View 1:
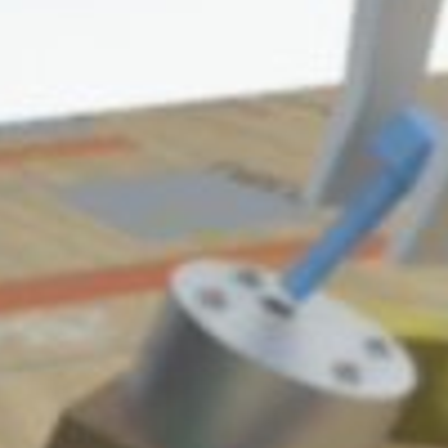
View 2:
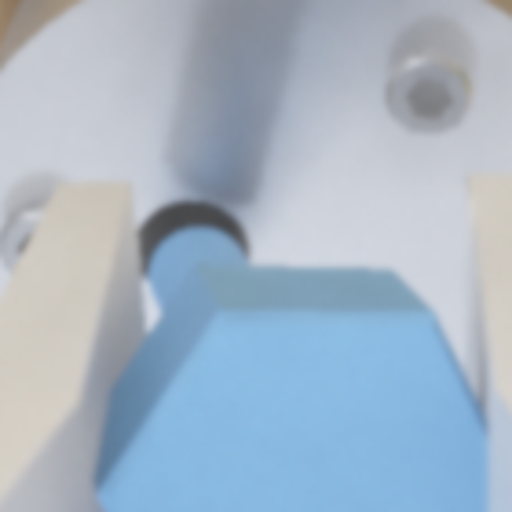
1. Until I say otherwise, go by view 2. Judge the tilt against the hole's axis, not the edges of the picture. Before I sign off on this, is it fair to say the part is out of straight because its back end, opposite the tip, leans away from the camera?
No

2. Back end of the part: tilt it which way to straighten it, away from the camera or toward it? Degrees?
Away from the camera, 16.6°

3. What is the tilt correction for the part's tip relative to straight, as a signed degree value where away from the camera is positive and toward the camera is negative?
-16.6°

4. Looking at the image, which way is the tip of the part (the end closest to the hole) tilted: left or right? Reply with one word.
left

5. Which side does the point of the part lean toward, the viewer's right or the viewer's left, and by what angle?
The viewer's left, 9.7°

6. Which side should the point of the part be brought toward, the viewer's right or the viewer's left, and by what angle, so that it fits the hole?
The viewer's right, 9.7°

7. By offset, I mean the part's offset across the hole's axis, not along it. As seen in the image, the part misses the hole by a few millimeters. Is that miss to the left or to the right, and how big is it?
To the right, 1 mm

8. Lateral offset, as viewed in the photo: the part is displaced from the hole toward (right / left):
Right
